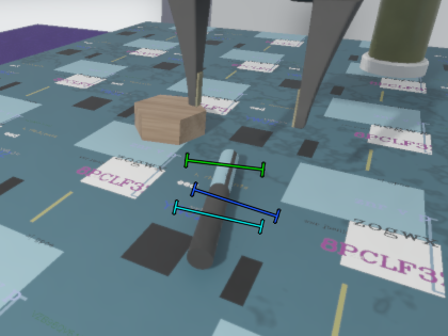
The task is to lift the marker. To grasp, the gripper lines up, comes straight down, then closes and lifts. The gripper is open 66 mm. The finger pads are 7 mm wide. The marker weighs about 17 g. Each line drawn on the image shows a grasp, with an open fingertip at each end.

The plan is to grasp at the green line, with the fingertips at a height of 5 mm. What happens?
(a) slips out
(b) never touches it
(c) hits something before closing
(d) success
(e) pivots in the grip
d
